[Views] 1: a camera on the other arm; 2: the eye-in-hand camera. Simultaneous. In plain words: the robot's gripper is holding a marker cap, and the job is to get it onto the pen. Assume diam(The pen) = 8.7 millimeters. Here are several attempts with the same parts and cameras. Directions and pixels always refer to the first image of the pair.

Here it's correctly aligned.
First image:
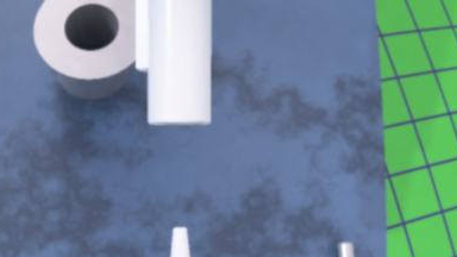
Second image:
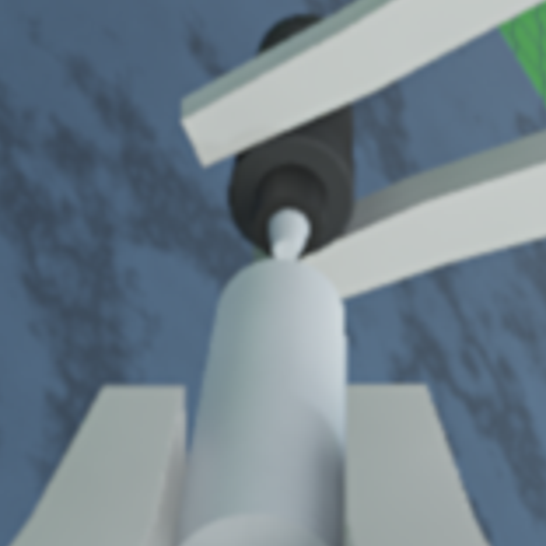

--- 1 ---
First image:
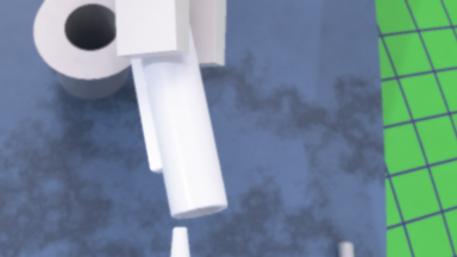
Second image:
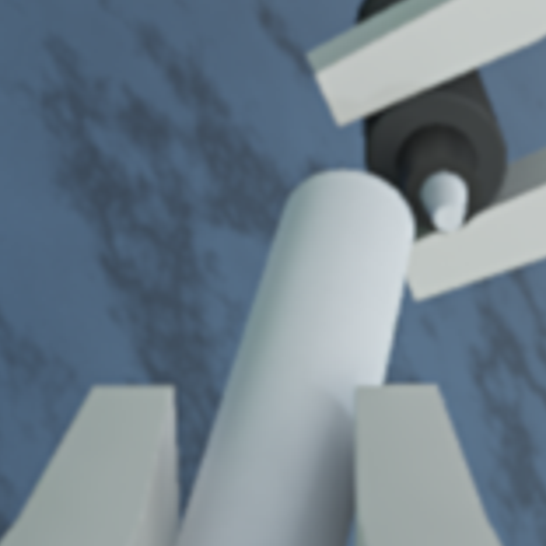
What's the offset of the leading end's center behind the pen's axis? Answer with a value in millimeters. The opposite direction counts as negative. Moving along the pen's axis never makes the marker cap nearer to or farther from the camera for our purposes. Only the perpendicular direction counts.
+8.6
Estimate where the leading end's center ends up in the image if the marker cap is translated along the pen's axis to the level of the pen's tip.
[199, 223]

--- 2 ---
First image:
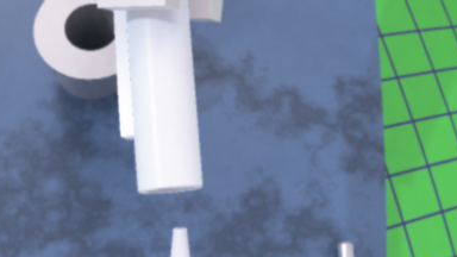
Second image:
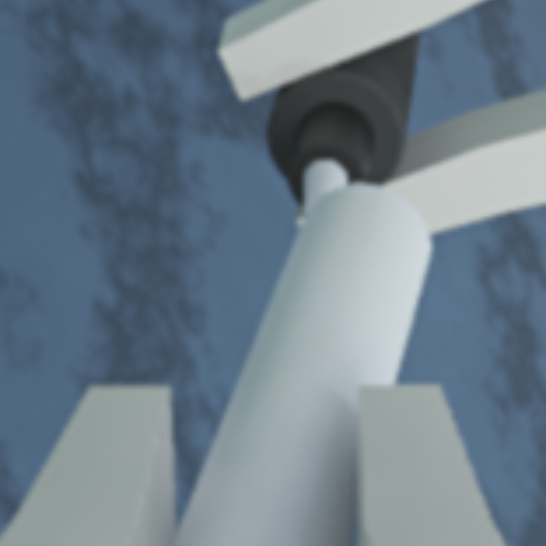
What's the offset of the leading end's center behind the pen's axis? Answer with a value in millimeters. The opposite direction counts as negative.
-5.1
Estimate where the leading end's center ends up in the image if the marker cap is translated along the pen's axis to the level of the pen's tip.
[170, 232]

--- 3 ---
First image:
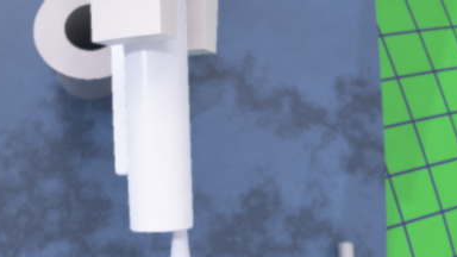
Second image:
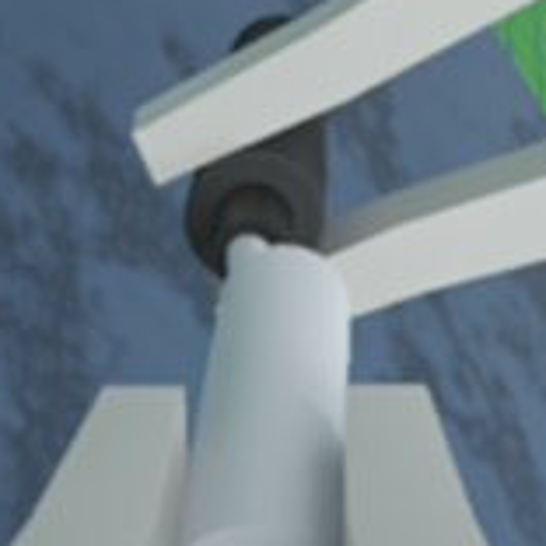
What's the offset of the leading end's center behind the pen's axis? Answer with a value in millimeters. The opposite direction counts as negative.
-2.5
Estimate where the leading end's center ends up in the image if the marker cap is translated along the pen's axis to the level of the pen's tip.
[161, 230]

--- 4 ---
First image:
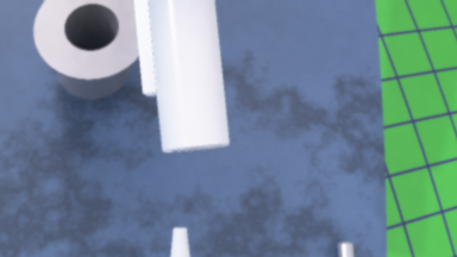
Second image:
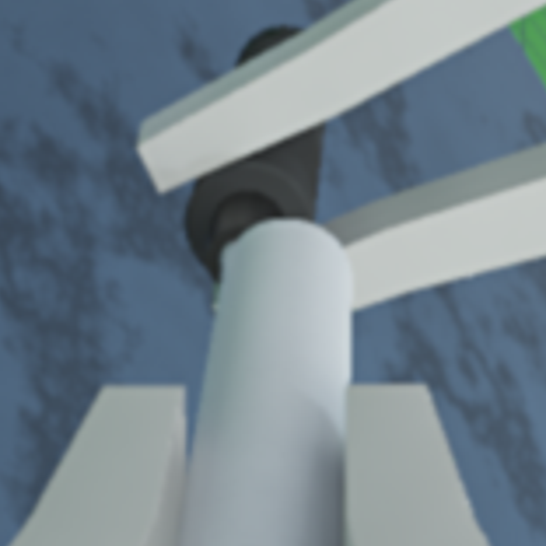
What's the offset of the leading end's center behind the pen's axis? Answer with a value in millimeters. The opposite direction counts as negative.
-8.5
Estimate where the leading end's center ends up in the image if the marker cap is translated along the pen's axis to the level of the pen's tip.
[196, 234]

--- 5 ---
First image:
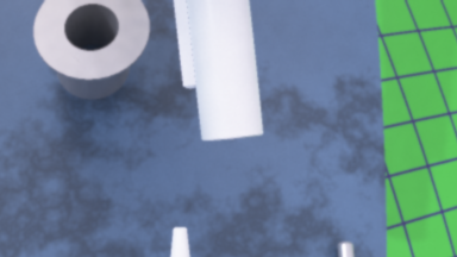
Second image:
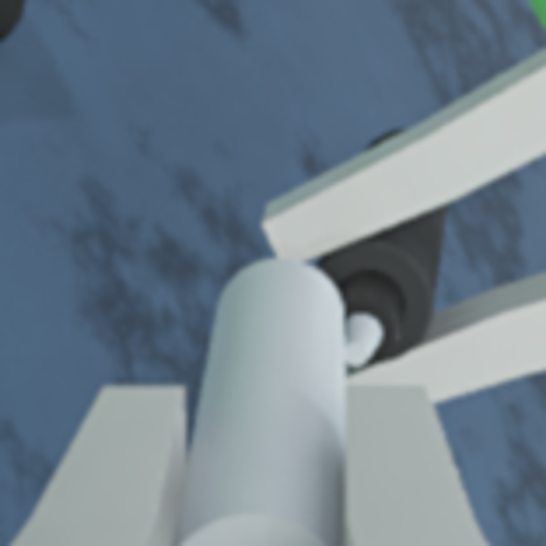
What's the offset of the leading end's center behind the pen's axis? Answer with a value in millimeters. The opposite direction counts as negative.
+1.9
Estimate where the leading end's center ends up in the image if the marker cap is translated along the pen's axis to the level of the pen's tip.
[232, 227]
